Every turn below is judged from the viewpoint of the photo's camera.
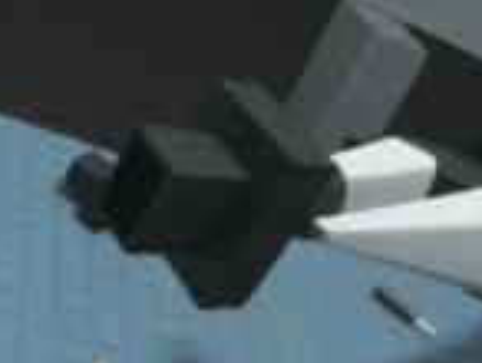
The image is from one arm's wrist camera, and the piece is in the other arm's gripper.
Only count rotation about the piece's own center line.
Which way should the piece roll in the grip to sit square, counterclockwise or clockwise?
Counterclockwise
